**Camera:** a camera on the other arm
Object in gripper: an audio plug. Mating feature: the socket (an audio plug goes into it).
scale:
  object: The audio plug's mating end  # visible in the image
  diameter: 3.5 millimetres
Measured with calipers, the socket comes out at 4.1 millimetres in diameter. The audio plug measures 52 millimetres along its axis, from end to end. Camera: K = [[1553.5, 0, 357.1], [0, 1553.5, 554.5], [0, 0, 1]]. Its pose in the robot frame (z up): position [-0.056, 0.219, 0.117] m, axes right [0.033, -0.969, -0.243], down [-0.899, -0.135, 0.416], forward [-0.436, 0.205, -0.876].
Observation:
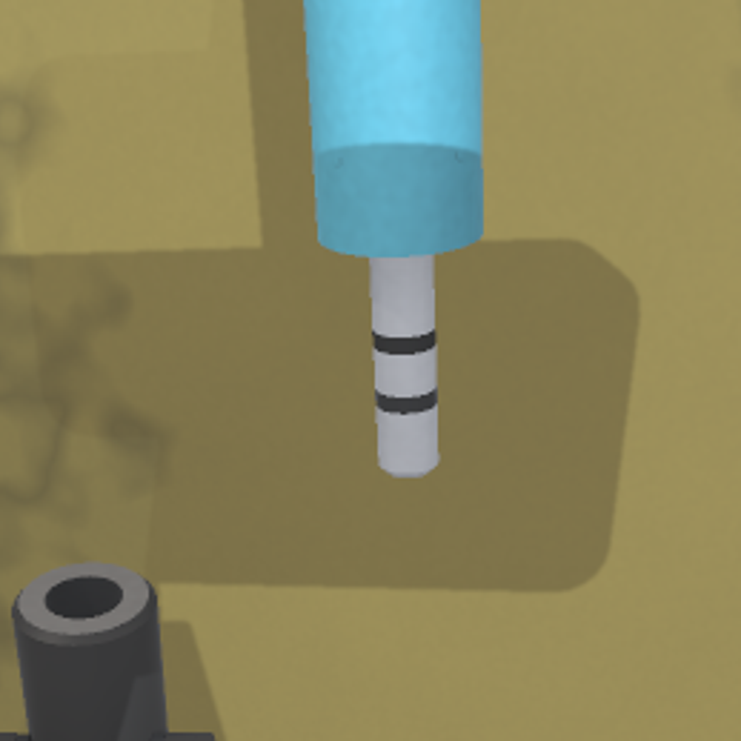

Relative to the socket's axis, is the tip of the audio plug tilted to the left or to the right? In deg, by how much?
Right, 2 degrees
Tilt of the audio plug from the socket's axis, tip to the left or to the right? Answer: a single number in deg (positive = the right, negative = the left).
2
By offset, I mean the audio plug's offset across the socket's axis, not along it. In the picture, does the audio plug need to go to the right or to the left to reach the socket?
It needs to go to the left.
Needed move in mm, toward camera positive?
10.4 mm
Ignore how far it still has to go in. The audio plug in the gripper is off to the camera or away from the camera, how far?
Away from the camera, 10.4 mm.
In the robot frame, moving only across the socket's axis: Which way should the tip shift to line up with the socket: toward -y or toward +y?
+y
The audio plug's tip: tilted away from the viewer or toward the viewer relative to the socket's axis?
Toward
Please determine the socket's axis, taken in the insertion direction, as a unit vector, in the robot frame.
[-0.99, -0.01, -0.11]
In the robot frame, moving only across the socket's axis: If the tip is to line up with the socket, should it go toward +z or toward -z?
+z
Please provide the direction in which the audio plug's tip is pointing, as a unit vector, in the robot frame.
[-1.00, -0.07, -0.03]
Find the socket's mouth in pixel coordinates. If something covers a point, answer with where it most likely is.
[84, 597]
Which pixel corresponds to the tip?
[408, 470]
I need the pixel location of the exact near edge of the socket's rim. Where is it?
[81, 619]
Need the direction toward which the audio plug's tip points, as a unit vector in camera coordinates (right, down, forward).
[0.05, 0.89, 0.45]
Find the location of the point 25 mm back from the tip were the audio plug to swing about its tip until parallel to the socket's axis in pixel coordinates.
[417, 31]
